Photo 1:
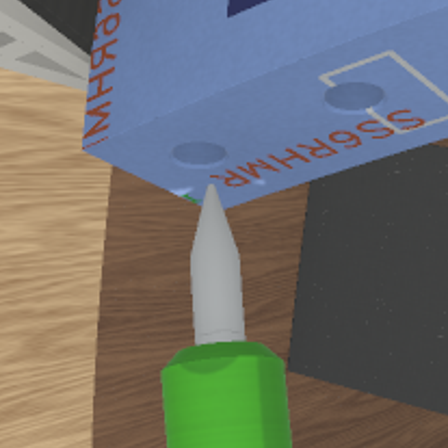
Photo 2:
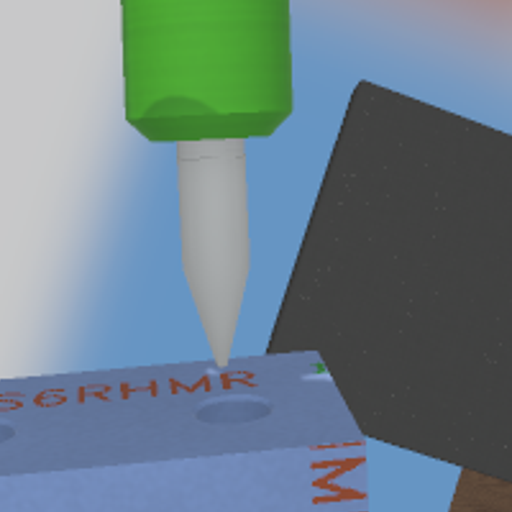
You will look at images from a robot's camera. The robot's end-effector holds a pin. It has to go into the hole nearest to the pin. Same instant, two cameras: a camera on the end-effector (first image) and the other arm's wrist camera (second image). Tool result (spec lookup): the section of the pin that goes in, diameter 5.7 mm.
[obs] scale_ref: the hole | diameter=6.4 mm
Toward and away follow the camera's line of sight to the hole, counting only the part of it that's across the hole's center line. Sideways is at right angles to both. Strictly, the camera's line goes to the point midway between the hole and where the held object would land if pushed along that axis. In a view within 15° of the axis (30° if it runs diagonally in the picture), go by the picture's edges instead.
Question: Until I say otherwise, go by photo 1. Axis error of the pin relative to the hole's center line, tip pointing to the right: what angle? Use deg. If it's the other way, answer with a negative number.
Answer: -4.1
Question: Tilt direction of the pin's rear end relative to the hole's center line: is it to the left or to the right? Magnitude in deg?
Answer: 4.1 degrees right
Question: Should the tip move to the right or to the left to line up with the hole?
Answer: left
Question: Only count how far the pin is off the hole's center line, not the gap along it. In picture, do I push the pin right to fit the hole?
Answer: No
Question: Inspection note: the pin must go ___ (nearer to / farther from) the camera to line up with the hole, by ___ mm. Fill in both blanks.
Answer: Nearer to, 1.0 mm
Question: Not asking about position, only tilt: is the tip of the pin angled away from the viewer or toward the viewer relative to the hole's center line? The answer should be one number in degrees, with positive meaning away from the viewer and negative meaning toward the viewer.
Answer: -6.1
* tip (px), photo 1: [211, 185]
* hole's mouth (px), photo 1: [198, 155]
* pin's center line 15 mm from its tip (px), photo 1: [218, 313]
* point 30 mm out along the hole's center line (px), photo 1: [195, 411]
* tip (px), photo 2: [222, 365]
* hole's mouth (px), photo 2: [232, 408]
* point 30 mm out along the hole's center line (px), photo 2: [211, 50]
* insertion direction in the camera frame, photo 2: [0.02, 0.95, 0.31]
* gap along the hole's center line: 3.3 mm
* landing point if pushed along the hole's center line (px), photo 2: [224, 402]
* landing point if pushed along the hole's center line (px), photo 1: [211, 159]
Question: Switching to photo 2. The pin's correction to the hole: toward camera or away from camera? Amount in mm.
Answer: Toward camera, 1.7 mm.
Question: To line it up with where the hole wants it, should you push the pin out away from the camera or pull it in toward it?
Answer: Pull in
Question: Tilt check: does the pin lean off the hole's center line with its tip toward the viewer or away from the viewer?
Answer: toward
